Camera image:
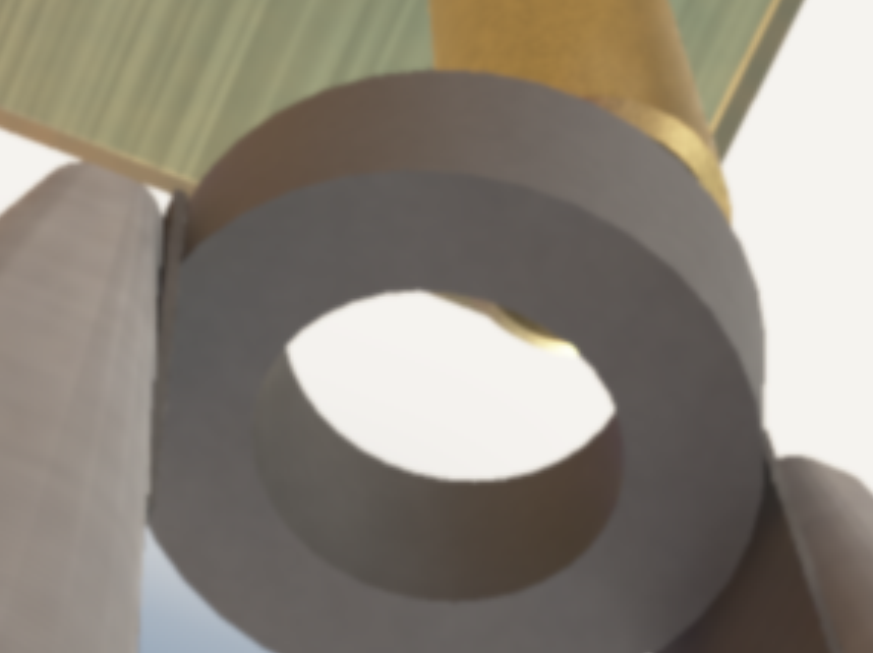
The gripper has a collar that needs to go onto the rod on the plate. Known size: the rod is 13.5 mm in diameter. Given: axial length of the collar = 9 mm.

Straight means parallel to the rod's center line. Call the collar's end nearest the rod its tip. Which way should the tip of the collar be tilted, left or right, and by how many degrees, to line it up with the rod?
Left, 9 degrees

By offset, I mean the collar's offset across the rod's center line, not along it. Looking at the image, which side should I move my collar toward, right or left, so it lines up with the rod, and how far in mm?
Right, 7 mm

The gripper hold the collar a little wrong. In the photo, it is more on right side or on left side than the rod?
Left side

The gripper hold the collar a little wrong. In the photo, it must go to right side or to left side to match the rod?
Right side

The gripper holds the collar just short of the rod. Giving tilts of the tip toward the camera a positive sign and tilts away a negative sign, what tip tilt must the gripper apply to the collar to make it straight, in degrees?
-6°

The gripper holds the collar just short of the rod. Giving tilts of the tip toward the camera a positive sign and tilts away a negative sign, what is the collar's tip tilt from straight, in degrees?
+6°
